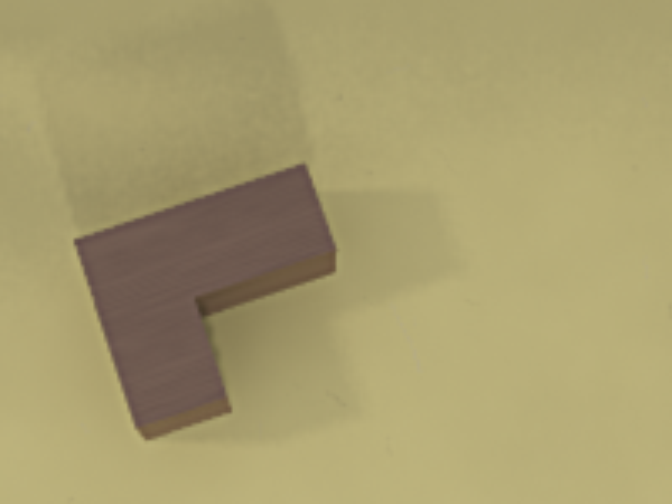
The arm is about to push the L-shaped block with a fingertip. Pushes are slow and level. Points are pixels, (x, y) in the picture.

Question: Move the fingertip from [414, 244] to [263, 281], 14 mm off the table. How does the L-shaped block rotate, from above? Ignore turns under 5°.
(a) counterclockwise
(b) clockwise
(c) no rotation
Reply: c
